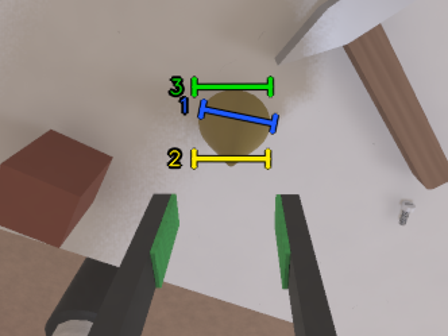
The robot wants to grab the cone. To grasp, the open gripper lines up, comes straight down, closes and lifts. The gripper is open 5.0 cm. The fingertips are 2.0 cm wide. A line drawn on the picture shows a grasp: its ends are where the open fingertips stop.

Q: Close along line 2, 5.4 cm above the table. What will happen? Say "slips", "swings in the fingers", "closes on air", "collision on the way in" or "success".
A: success
